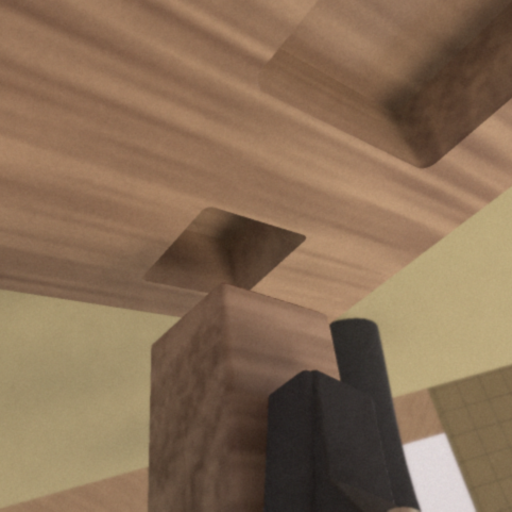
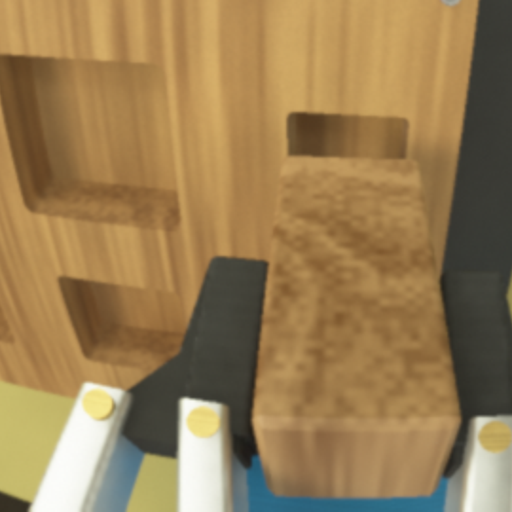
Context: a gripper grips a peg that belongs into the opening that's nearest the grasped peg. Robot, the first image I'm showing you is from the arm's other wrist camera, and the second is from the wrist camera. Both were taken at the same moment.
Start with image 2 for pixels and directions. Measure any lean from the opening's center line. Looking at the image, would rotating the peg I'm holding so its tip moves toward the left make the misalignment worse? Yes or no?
Yes
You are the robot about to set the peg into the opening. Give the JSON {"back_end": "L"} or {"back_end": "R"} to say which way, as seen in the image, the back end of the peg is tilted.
{"back_end": "R"}
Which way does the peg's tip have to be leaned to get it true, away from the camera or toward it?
Away
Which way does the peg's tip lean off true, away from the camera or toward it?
Toward
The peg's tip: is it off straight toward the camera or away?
Toward, by 5.7°.
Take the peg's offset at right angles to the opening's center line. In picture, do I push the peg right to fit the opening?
No
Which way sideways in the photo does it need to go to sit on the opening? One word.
left
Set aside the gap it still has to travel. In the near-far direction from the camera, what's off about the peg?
It's too near the camera.
